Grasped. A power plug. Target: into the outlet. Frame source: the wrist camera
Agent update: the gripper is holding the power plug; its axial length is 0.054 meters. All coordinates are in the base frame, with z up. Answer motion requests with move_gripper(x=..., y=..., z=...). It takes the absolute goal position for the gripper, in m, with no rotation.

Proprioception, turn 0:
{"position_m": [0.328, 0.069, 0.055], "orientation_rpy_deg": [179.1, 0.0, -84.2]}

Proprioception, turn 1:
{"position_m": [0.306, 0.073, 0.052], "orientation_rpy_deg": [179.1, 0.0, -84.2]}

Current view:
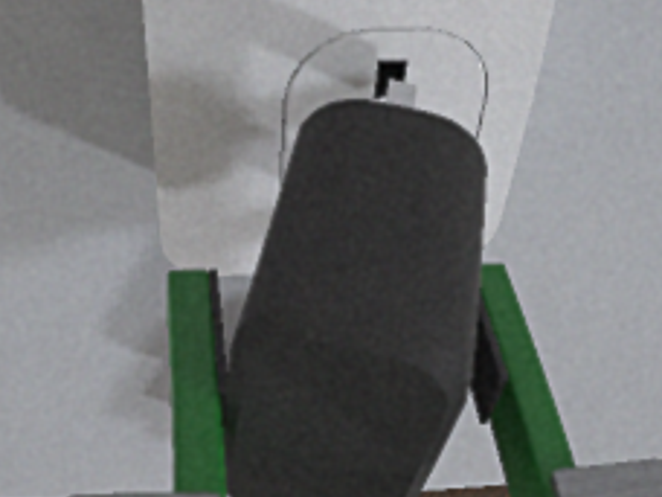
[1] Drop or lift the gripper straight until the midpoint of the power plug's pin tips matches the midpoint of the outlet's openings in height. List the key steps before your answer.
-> Now at [0.306, 0.073, 0.052]
Move by [0.000, 0.000, -0.003]
x: 0.306 + 0.000 = 0.306
y: 0.073 + 0.000 = 0.073
z: 0.052 - 0.003 = 0.049
Answer: move_gripper(x=0.306, y=0.073, z=0.049)

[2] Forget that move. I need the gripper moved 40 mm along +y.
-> move_gripper(x=0.306, y=0.113, z=0.052)

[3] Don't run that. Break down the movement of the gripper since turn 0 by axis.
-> [-0.022, 0.004, -0.003]
